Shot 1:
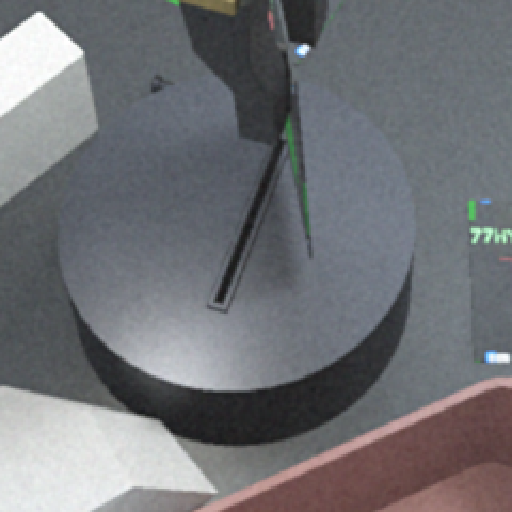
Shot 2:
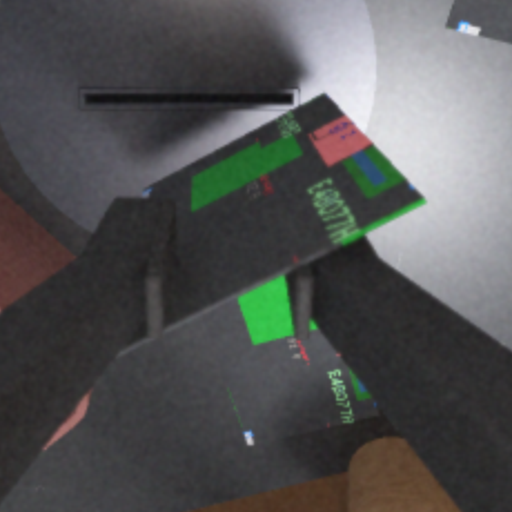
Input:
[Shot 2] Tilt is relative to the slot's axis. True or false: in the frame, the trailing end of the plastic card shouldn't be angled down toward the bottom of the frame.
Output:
False
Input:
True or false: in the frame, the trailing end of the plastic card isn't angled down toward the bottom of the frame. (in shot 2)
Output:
True
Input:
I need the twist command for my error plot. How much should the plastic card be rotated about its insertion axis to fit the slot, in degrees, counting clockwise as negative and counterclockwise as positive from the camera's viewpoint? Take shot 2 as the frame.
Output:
-28°
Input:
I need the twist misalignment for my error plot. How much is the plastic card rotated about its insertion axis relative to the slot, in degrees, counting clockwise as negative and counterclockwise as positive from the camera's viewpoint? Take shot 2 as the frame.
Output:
28°
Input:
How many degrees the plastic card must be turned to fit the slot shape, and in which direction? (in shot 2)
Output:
28° clockwise
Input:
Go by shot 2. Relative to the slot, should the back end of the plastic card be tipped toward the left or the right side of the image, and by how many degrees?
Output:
Toward the left side, 2 degrees
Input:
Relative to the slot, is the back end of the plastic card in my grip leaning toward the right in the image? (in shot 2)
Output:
Yes
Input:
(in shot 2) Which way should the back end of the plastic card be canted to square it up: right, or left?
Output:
It should be canted left.
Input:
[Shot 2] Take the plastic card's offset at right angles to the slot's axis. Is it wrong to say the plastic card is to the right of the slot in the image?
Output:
No
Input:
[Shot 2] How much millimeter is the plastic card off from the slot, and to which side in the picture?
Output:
11.8 mm to the right
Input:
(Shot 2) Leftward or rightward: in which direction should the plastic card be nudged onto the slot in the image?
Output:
Leftward
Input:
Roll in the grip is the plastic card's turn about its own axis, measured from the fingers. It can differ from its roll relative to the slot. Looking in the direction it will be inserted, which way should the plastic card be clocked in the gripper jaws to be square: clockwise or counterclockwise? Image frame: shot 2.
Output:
Clockwise
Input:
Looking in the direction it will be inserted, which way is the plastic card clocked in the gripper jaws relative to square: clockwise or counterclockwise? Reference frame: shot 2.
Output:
Counterclockwise
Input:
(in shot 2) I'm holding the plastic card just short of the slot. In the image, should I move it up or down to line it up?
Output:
up
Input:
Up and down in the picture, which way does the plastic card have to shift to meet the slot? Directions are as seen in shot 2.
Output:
Up
